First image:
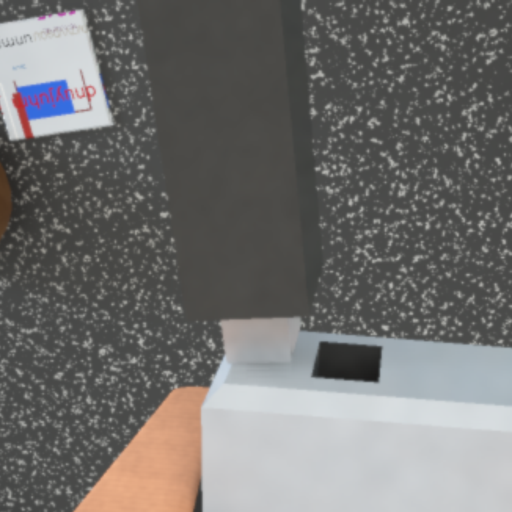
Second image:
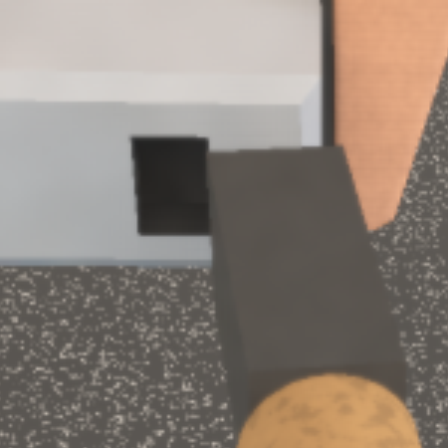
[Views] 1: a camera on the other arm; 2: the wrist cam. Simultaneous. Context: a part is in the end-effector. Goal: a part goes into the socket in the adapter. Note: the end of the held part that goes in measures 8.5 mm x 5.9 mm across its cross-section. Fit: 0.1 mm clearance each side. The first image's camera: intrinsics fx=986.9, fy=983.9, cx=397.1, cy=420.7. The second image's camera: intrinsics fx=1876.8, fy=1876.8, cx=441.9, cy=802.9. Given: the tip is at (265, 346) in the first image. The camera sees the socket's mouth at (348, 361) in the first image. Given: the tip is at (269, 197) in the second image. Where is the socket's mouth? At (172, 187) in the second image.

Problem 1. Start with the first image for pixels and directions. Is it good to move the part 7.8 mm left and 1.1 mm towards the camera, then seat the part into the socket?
No. That move goes the wrong way. Swing the part's tail end 7° right, pivoting on its tip. Shift the part 7.8 mm right and 1.1 mm towards the camera. Then slide it straight in.
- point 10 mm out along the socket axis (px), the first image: (354, 259)
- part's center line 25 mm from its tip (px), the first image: (233, 67)
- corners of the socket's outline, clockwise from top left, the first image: (319, 341), (382, 346), (379, 382), (310, 377)
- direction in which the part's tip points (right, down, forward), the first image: [0.05, 0.89, 0.45]
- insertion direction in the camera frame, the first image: [-0.08, 0.89, 0.45]
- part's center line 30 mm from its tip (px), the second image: (317, 407)
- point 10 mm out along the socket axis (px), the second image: (166, 251)
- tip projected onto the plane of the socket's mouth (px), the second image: (269, 193)
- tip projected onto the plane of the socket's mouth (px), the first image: (265, 352)
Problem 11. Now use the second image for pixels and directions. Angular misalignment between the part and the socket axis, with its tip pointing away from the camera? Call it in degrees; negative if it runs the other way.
+1
